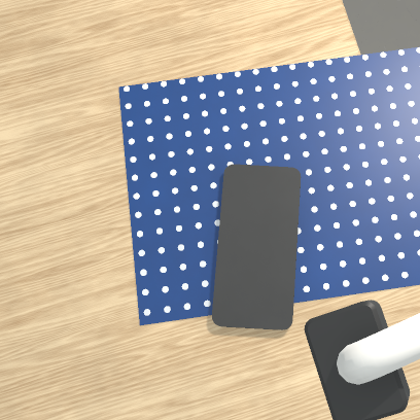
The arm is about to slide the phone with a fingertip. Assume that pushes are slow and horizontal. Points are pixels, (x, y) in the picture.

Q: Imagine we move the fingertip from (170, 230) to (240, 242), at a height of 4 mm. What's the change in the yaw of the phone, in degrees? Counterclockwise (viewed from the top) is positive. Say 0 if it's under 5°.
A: 0
